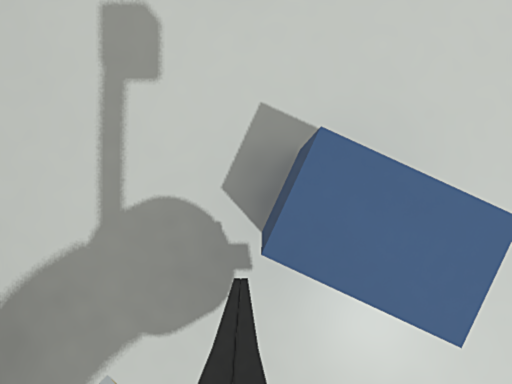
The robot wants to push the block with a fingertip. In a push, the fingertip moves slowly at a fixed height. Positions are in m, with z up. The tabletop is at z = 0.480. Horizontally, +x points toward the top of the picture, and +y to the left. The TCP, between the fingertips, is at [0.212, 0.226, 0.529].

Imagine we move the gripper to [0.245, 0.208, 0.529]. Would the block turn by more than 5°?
Yes.

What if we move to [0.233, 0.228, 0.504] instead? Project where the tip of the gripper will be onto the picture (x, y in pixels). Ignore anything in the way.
[242, 239]

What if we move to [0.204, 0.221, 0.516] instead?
[253, 298]

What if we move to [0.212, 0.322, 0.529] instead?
[48, 288]

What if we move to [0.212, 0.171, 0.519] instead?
[349, 284]

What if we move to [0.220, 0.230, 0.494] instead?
[238, 258]

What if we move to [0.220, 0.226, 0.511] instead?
[243, 266]
